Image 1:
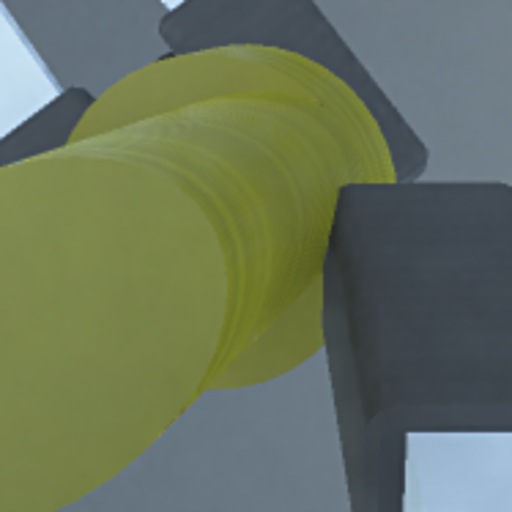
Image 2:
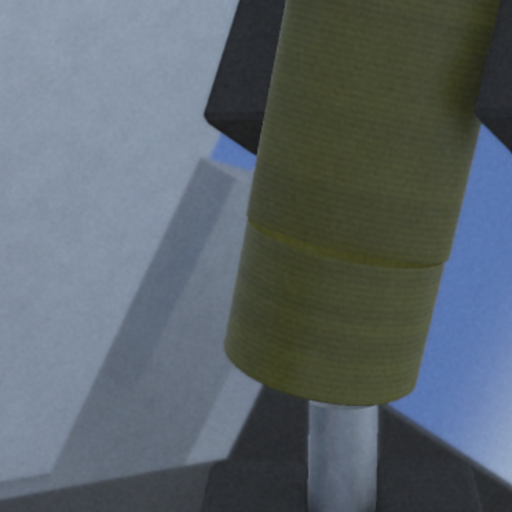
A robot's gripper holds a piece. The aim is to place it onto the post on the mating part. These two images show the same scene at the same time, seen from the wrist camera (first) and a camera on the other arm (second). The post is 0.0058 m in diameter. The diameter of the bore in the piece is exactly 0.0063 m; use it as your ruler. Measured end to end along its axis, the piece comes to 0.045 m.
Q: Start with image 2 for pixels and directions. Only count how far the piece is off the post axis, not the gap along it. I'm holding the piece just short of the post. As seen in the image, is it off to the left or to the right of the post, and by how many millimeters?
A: To the left, 2 mm
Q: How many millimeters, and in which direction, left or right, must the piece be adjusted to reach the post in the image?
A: 2 mm, right
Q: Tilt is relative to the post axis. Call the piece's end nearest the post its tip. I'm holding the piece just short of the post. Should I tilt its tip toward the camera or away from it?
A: Toward the camera.
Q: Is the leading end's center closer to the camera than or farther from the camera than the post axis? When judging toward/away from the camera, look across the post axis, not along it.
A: Closer
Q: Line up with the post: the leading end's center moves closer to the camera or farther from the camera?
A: Farther
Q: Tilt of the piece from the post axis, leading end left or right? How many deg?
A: 11° left
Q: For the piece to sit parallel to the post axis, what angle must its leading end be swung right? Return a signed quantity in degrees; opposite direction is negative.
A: +11
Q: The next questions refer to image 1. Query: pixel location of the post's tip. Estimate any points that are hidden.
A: [228, 223]
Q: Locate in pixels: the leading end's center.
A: [250, 193]
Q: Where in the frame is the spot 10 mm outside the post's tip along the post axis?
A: [238, 252]
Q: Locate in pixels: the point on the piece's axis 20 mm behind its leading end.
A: [168, 244]
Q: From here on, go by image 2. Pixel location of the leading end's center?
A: [319, 364]
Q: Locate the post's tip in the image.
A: [343, 401]
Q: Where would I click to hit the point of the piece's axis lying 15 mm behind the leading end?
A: [356, 190]
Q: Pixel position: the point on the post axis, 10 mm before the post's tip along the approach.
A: [345, 283]
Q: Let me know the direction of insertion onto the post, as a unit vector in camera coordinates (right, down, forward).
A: [-0.02, 1.00, 0.07]
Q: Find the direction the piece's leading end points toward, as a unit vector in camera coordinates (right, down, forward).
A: [-0.20, 0.95, 0.22]
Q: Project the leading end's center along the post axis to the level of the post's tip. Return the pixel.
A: [319, 403]
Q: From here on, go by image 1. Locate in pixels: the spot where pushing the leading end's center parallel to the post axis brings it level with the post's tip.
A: [246, 185]
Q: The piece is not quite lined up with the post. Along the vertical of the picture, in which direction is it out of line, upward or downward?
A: Upward
